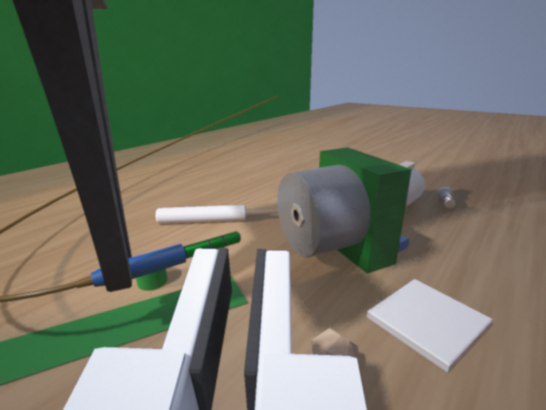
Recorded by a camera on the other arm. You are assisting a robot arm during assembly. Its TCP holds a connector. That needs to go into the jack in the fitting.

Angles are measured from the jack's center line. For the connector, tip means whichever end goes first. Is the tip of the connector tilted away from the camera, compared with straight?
Yes

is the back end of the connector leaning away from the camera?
no

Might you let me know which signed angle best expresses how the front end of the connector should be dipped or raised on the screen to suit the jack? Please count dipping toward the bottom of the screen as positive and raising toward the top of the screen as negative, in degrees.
+3.2°

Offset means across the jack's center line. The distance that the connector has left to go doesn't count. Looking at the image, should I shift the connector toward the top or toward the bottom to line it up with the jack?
Shift it toward the top of the image.

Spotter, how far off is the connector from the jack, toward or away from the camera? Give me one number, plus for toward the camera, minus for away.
+3.5 mm

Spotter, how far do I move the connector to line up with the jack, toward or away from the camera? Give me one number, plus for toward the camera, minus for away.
-3.5 mm

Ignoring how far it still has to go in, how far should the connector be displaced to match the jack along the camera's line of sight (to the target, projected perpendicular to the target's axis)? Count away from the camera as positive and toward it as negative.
+3.5 mm
